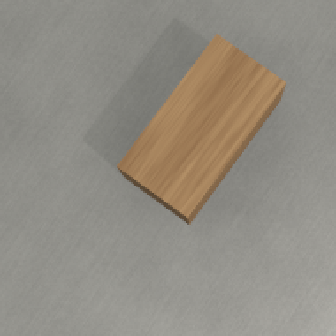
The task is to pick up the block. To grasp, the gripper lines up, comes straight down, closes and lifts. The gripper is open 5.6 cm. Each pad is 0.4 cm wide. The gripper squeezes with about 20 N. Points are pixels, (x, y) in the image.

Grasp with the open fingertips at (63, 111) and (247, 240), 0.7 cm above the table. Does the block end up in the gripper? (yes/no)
yes
